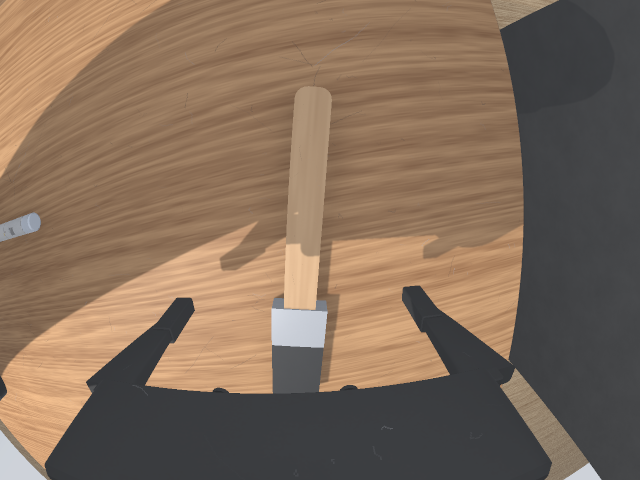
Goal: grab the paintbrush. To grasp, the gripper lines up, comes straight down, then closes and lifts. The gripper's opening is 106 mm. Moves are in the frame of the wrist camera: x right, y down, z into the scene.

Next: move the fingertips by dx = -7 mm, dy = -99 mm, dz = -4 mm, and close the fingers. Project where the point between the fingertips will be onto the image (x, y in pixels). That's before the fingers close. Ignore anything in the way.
(281, 103)

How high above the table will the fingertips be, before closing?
5 mm

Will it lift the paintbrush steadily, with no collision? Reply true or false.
true

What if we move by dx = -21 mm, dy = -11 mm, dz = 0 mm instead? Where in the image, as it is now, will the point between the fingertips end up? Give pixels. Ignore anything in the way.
(252, 279)

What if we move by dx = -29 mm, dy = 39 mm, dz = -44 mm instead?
(217, 415)

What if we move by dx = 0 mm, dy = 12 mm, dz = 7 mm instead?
(297, 322)
